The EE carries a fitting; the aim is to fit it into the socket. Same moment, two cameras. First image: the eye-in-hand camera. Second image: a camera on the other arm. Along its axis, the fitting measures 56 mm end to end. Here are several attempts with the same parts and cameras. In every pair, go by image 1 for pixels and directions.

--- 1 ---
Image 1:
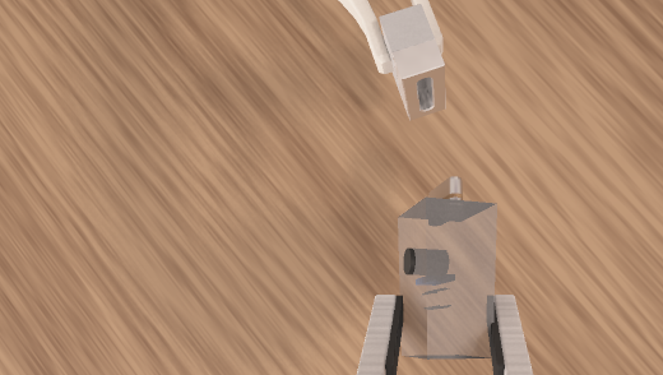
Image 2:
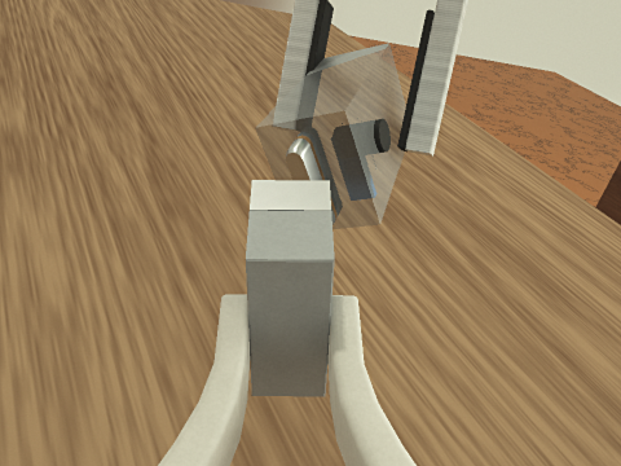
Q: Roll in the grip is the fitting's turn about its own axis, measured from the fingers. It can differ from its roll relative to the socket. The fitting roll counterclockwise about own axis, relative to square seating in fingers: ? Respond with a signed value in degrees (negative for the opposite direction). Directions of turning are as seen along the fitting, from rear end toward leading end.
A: -20
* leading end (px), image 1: [444, 185]
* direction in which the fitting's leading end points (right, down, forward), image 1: [0.00, -0.96, 0.26]

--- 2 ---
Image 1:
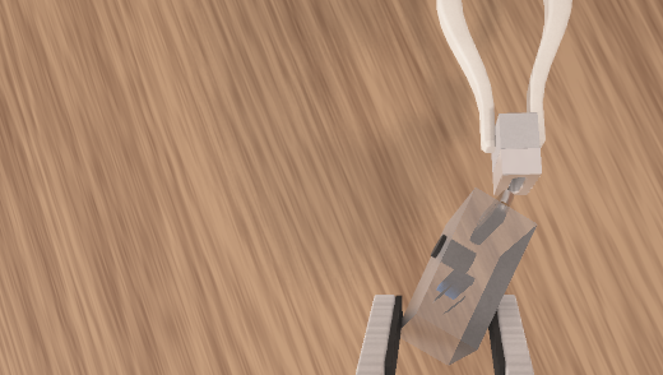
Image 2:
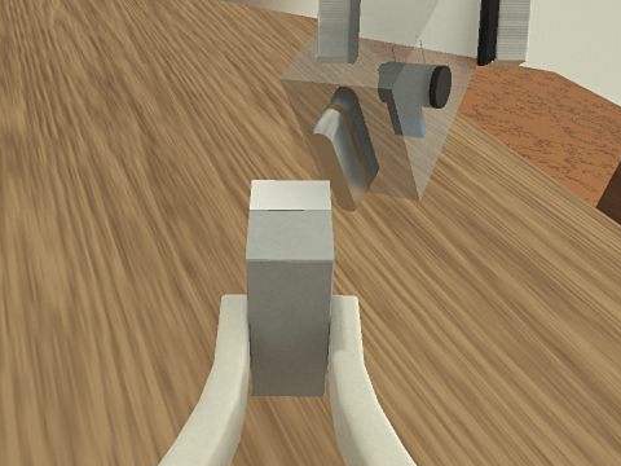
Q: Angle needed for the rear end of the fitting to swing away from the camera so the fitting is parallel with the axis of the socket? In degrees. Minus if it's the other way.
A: +26
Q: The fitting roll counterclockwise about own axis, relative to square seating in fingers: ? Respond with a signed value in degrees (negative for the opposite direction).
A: -20
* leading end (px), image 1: [497, 205]
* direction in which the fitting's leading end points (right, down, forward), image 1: [0.41, -0.73, 0.54]
